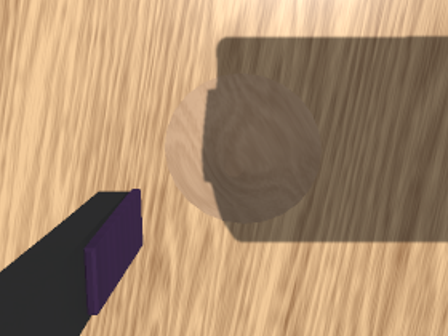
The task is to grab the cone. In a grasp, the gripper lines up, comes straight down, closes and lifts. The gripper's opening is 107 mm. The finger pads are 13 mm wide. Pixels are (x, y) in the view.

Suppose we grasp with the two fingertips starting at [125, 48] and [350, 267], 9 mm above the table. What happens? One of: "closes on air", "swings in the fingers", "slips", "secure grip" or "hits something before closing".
slips
